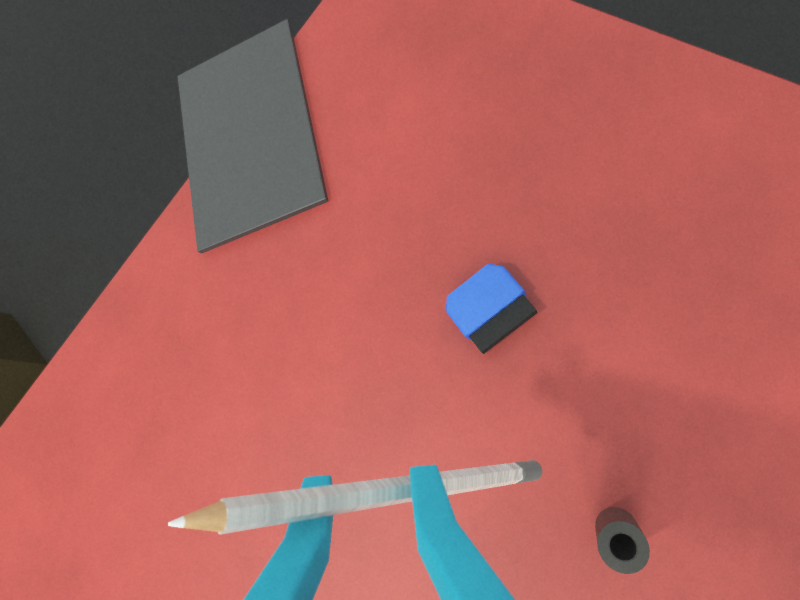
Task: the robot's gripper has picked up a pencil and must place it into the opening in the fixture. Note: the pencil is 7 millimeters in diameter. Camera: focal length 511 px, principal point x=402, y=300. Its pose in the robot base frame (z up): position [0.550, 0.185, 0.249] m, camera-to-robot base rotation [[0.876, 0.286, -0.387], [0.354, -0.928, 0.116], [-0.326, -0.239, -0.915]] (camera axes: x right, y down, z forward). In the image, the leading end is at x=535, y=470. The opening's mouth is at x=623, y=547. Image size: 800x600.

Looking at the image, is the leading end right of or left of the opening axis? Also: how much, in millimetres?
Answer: left, 27.6 mm

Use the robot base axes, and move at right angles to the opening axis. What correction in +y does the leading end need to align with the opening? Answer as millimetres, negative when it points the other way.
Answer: -13.5

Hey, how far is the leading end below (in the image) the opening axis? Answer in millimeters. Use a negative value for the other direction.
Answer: -25.7

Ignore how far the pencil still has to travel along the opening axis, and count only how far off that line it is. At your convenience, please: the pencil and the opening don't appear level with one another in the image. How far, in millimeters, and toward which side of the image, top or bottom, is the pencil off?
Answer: Toward the top, 25.7 mm

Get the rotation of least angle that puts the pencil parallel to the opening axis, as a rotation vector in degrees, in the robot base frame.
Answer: [-12, 24, 0]

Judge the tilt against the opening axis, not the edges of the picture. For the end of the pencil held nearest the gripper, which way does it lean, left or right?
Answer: left

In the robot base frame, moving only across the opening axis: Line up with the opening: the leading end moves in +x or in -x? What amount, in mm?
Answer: +x, 35.2 mm

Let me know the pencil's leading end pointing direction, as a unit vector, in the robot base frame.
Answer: [0.41, 0.20, -0.89]

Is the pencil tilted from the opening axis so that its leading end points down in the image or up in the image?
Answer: up
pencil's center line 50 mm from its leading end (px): x=445, y=483
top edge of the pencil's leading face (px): x=534, y=462
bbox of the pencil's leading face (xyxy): [529, 462, 541, 477]
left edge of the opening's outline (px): x=609, y=546
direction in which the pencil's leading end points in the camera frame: [0.72, 0.15, 0.68]

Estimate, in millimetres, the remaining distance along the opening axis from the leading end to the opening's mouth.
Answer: Hard to tell from nearly end-on: roughly 1 to 24 mm. A side view would help.
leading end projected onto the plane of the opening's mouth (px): x=537, y=468
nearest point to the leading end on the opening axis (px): x=624, y=552
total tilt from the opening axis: 27°
